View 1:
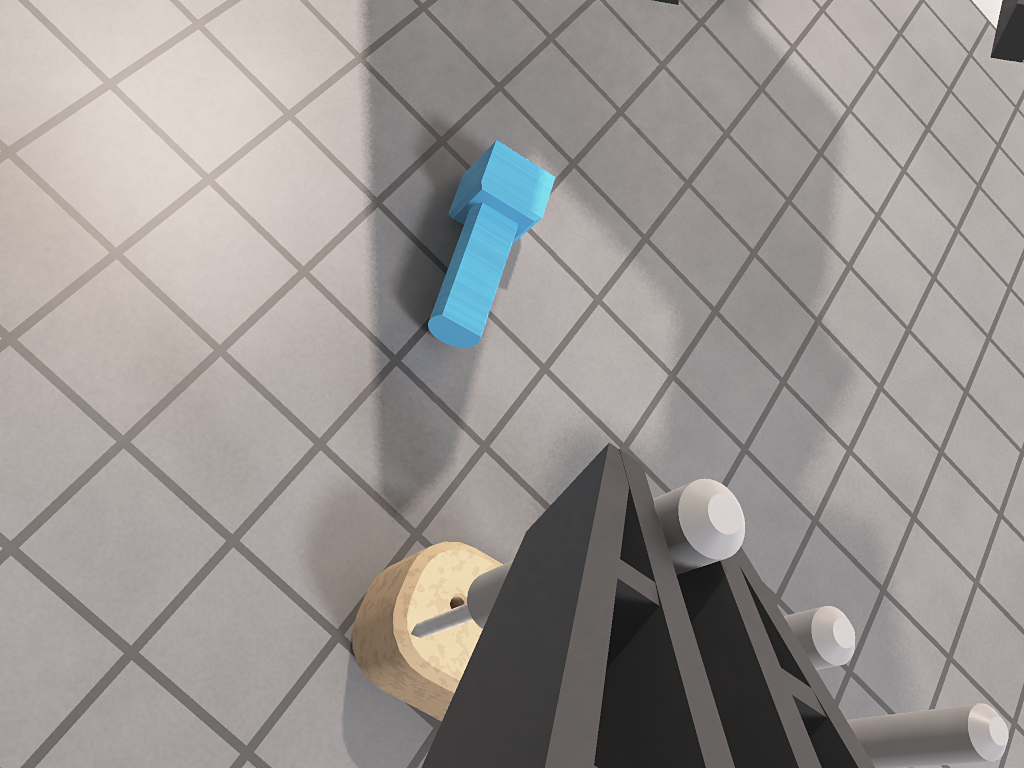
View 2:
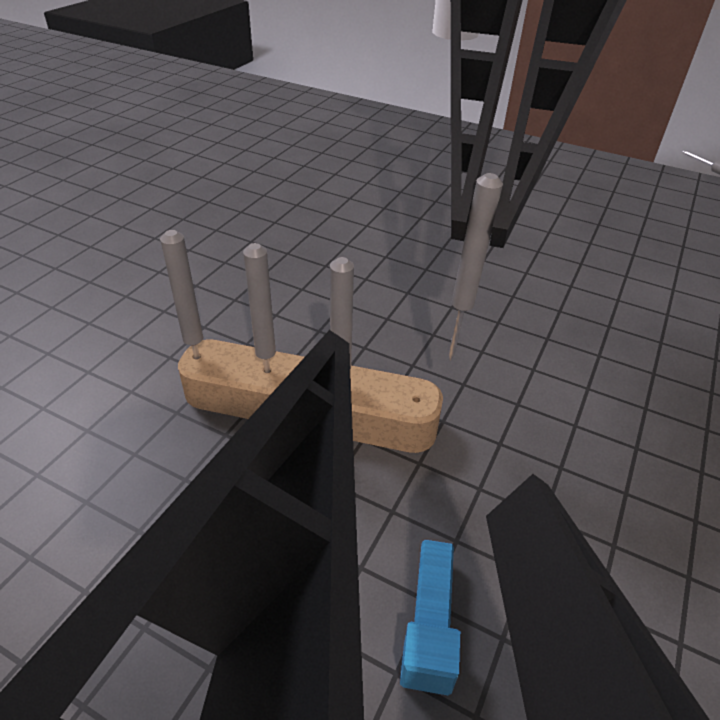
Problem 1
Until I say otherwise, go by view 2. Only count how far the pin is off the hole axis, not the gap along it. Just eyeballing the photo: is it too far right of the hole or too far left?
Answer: It's too far right.

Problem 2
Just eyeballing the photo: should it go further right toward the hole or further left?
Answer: It should go further left.

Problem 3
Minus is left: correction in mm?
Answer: -10.4 mm

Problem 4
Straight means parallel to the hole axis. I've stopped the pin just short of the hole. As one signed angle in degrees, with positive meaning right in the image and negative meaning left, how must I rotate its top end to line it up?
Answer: -1.7°

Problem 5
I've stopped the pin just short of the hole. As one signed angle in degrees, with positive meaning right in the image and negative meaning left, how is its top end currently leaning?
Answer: 1.7°

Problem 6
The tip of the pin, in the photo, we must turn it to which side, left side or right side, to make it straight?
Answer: right

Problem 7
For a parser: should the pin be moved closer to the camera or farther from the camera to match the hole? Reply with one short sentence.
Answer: It should be moved closer to the camera.

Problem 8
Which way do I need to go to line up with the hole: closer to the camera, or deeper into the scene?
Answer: Closer to the camera.
